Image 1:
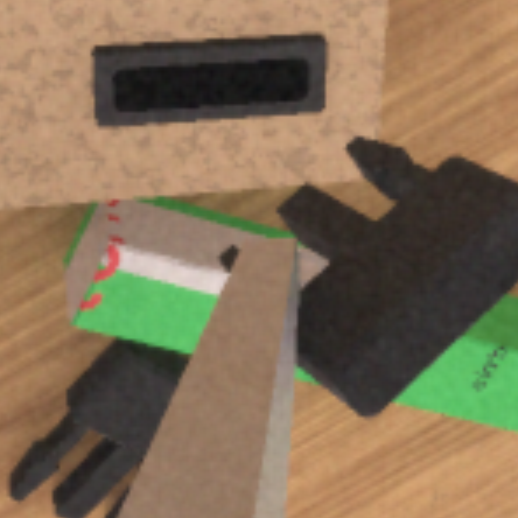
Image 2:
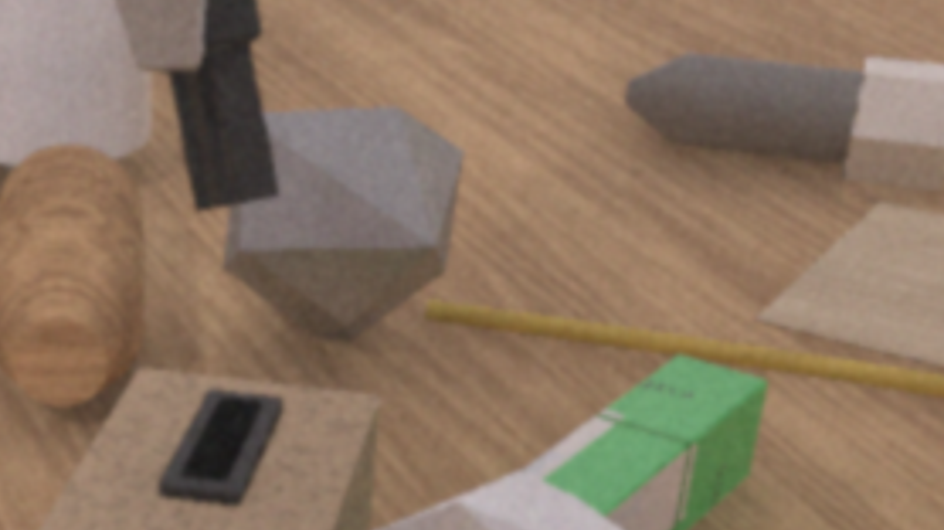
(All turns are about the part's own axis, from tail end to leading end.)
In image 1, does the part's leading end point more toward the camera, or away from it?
Away

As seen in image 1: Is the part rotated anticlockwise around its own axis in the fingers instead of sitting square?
Yes
